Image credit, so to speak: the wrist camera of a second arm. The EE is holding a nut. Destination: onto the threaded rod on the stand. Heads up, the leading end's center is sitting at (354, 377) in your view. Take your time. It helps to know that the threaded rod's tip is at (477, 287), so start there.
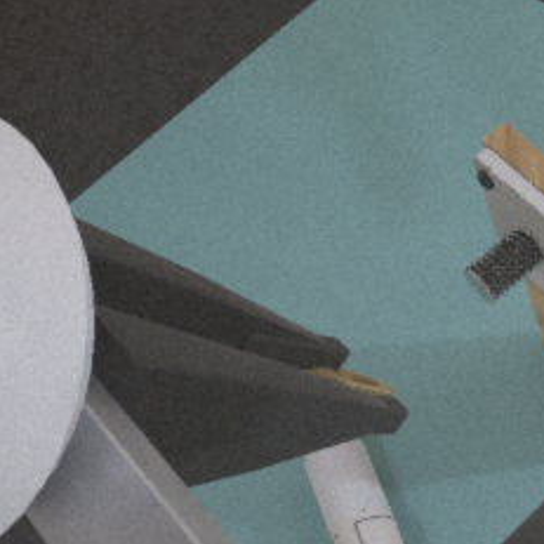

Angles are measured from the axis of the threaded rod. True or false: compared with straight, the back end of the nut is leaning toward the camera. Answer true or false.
false

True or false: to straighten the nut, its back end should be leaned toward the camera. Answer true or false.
true

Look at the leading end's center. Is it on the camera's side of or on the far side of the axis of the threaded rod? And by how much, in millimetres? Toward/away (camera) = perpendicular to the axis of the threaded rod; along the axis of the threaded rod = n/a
Hard to tell from this view: somewhere between 8.0 mm to the camera's side and 5.0 mm to the far side. A closer look or another angle would help.

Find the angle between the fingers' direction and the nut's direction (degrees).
90

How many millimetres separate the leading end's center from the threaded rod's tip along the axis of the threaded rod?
38.9 mm

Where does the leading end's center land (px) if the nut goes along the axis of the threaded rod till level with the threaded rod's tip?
(473, 281)

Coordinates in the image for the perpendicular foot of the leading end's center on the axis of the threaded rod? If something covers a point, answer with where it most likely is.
(359, 383)
